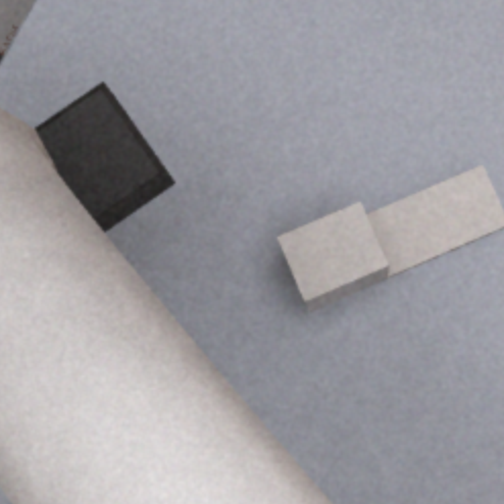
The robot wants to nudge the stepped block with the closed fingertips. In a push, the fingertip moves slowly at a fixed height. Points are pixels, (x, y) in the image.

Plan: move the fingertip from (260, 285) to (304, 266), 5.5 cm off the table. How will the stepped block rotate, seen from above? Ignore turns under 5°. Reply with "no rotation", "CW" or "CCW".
no rotation
